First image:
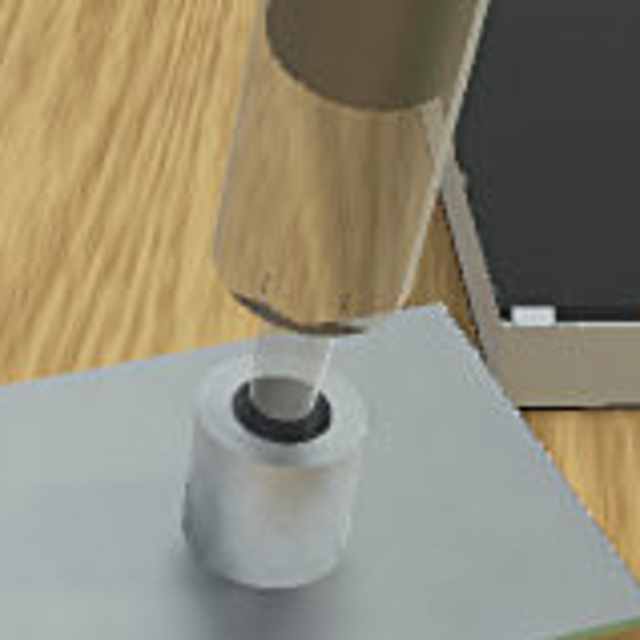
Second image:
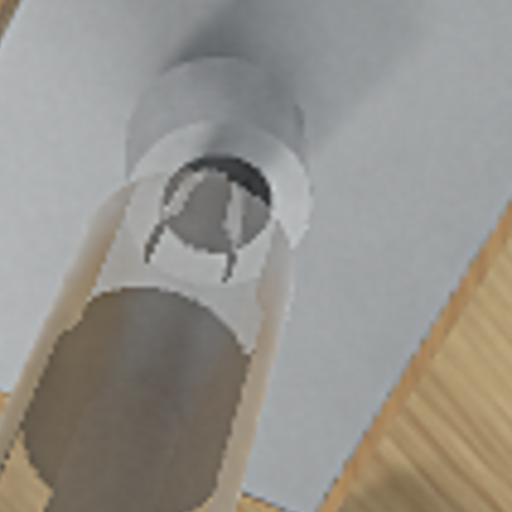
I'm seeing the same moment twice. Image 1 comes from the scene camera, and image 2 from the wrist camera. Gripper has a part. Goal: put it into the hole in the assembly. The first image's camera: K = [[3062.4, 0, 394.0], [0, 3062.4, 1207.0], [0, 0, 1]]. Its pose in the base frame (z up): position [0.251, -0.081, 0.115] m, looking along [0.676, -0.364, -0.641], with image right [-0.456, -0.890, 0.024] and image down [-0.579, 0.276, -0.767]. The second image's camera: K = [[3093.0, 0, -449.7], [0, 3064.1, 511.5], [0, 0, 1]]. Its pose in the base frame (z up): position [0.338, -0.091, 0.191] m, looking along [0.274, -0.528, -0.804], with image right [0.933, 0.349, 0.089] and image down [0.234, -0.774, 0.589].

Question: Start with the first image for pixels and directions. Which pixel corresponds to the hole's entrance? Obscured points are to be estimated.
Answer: [282, 409]

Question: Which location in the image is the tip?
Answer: [281, 395]

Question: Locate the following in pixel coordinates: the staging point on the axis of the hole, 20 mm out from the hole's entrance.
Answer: [319, 161]

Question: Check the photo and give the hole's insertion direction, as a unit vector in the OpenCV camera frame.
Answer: [-0.15, 0.58, 0.80]

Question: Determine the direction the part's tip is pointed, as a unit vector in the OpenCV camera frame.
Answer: [-0.19, 0.45, 0.87]

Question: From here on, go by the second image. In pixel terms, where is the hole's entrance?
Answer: [217, 204]

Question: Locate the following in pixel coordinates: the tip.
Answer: [209, 202]

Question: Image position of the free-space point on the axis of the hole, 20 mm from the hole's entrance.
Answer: [221, 343]

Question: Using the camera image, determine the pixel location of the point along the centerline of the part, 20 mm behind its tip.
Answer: [169, 313]

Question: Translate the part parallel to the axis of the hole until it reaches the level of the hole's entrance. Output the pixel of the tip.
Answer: [208, 188]

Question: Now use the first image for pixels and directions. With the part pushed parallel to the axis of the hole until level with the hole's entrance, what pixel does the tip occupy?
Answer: [278, 420]

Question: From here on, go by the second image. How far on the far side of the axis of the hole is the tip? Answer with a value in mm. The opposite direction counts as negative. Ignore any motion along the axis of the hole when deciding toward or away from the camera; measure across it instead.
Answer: -1

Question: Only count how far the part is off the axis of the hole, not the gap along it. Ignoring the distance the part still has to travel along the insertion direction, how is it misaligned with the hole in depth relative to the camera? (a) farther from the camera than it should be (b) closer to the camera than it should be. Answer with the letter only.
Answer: b

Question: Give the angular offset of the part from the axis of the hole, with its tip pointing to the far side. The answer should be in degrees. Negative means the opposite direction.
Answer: 6

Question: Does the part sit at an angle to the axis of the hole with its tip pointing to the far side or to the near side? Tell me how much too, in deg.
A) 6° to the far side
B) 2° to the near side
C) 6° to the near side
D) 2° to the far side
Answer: A

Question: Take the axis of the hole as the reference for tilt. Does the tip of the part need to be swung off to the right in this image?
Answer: No.

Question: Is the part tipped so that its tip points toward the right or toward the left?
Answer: Its tip points toward the right.
